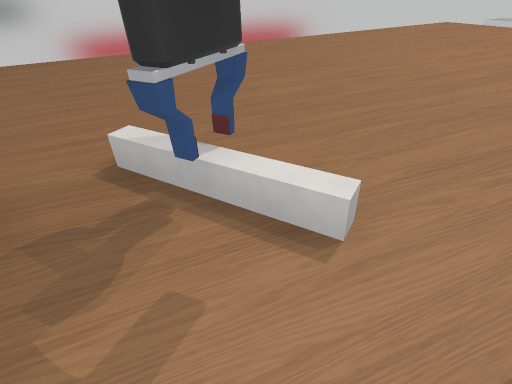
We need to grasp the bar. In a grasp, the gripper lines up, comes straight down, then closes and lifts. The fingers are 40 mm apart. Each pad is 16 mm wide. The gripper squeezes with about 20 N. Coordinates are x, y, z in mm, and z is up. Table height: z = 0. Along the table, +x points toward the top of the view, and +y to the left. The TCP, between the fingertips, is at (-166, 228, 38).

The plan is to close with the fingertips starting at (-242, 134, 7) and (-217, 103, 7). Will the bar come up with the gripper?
No
